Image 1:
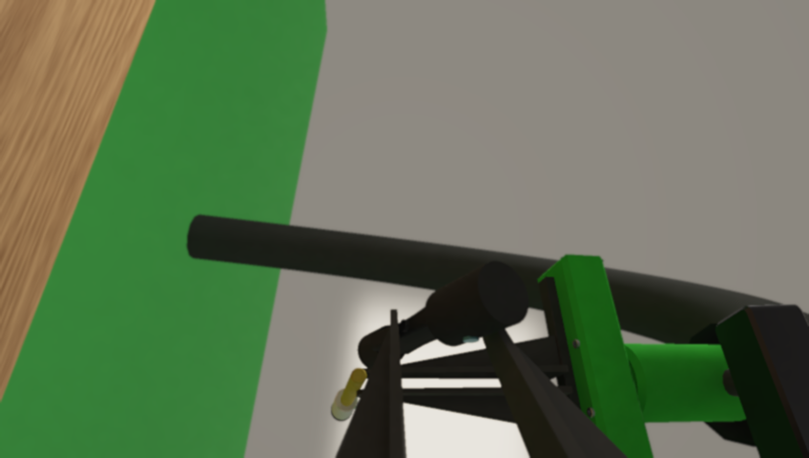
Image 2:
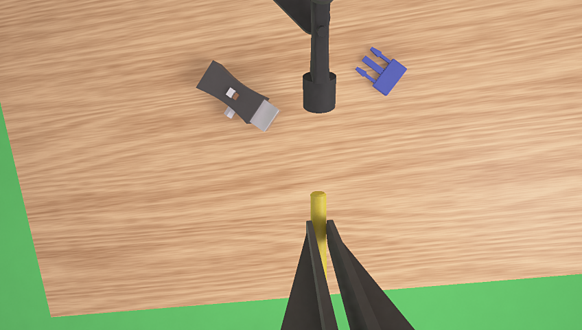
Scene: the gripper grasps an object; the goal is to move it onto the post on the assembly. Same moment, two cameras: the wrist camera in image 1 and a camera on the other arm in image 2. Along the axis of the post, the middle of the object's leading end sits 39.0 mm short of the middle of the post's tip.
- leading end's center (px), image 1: (373, 351)
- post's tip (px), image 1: (358, 375)
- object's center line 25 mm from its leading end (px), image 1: (407, 336)
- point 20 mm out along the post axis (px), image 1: (364, 364)
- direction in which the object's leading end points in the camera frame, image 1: [-0.53, 0.40, 0.75]
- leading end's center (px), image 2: (319, 106)
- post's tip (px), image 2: (318, 192)
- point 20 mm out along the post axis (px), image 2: (317, 149)
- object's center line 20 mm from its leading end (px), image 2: (319, 60)
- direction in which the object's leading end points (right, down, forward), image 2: [0.04, 0.83, 0.55]
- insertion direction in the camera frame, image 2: [0.02, 0.97, 0.22]
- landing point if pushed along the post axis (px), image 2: (319, 193)
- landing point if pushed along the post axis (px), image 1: (361, 374)
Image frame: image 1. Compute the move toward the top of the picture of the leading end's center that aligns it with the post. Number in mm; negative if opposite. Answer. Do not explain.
-0.6
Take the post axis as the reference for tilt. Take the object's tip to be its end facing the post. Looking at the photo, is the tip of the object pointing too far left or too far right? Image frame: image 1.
It's pointing too far left.
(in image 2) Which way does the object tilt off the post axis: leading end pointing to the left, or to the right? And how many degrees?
1° left
